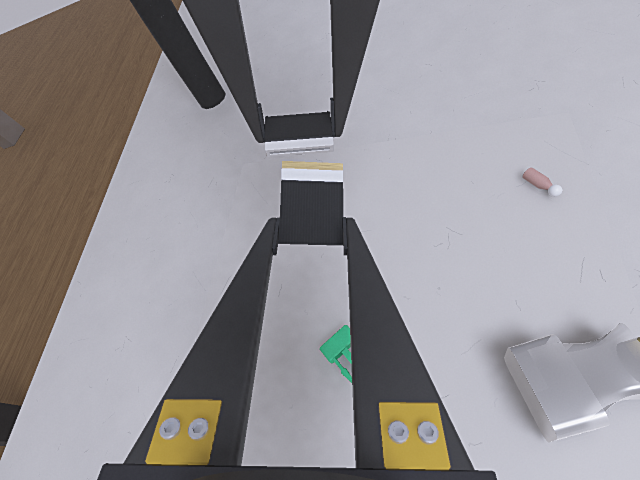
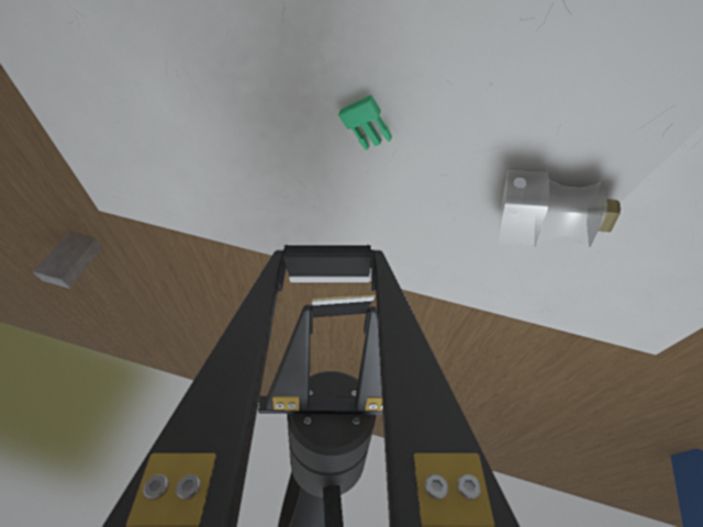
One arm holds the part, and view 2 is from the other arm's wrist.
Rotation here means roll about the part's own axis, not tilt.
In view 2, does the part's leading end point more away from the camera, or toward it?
Toward
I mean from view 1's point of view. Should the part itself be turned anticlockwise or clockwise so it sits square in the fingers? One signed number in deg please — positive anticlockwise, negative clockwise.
6
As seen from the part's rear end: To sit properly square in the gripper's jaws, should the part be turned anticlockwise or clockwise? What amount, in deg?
Anticlockwise, 6 deg
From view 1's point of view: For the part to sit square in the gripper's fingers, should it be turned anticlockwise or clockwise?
Anticlockwise
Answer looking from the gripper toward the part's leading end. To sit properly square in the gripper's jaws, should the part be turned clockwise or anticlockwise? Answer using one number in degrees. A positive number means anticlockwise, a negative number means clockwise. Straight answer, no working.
6
